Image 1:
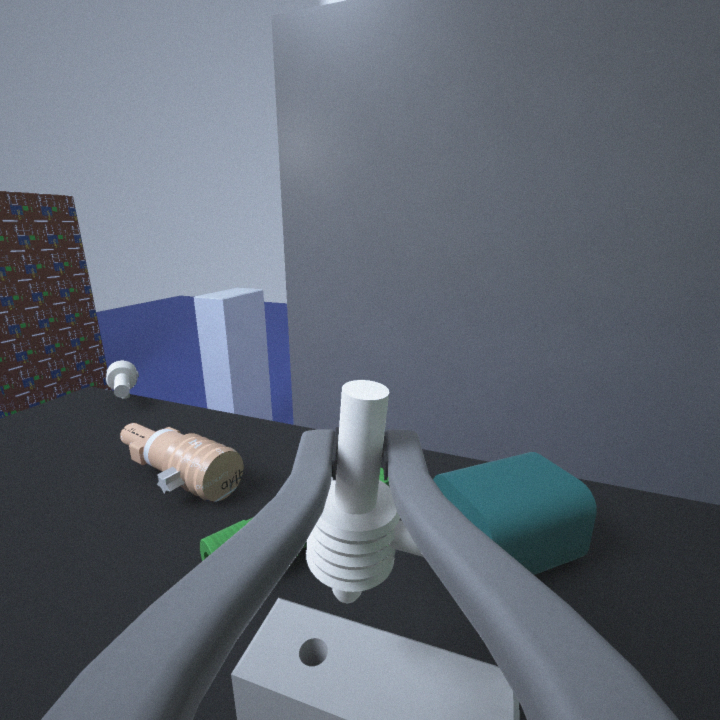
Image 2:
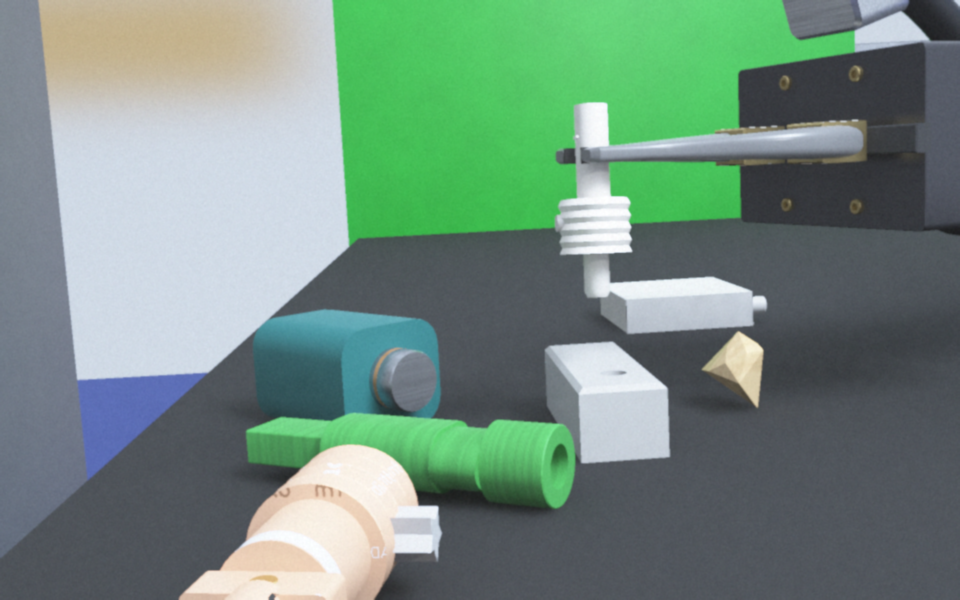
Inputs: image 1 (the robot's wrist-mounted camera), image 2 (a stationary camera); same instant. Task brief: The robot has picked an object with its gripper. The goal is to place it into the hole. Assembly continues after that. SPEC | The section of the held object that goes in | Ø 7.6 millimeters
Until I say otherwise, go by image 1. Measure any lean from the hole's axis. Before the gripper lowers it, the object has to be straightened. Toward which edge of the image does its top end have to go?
Left
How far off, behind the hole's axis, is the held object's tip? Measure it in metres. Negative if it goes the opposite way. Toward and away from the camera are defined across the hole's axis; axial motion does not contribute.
-0.0017
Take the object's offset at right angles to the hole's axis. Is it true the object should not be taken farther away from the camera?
No
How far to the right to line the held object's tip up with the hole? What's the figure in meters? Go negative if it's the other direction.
-0.0093
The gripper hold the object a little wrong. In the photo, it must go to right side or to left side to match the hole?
Left side
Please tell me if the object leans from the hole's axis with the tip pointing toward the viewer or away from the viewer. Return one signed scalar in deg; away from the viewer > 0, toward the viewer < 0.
3
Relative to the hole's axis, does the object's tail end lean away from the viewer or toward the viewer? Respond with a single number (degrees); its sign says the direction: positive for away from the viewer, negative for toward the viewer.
-3
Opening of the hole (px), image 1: [313, 651]
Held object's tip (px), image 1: [346, 592]
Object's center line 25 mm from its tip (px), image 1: [354, 514]
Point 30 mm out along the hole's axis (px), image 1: [309, 564]
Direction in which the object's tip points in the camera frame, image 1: [-0.08, 0.93, 0.35]
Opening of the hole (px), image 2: [613, 372]
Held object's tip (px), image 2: [597, 296]
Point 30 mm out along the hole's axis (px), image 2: [609, 272]
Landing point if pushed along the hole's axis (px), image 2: [600, 367]
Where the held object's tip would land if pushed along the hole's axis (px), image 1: [347, 654]
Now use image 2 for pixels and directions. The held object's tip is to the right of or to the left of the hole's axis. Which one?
Left
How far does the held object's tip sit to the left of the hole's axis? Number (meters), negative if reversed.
0.0039
